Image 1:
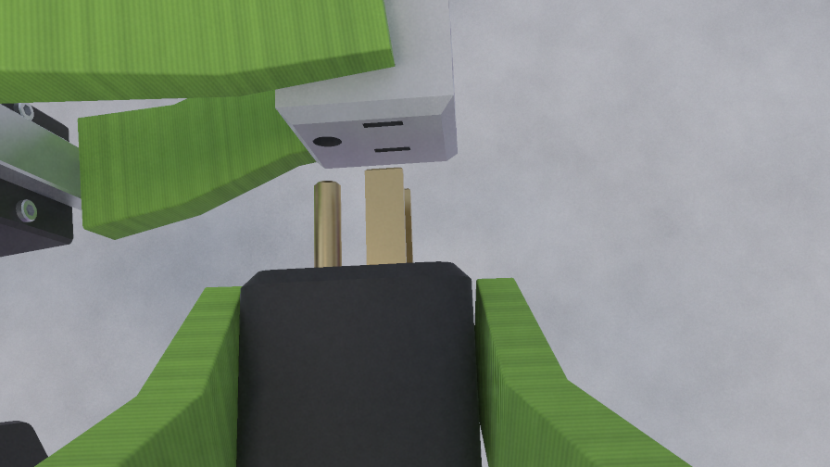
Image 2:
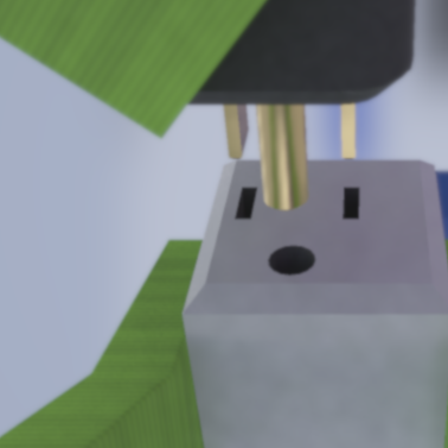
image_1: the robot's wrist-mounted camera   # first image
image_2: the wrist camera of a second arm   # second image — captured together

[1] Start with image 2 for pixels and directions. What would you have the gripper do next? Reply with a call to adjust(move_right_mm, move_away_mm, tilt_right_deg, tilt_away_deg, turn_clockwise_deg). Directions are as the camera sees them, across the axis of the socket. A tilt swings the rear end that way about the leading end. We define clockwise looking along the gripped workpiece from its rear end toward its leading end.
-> adjust(0.2, 0.0, 0, 0, 0)
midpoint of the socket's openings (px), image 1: [359, 139]
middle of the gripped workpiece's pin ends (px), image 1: [360, 181]
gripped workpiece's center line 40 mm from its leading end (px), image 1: [364, 417]
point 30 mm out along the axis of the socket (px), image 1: [362, 307]
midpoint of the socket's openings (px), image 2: [295, 227]
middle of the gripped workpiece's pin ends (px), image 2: [290, 170]
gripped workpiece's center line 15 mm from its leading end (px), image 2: [283, 43]
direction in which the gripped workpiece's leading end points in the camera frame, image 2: [0.00, 0.84, 0.55]
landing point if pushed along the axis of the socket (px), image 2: [294, 227]
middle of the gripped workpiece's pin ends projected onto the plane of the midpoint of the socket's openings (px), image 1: [359, 139]
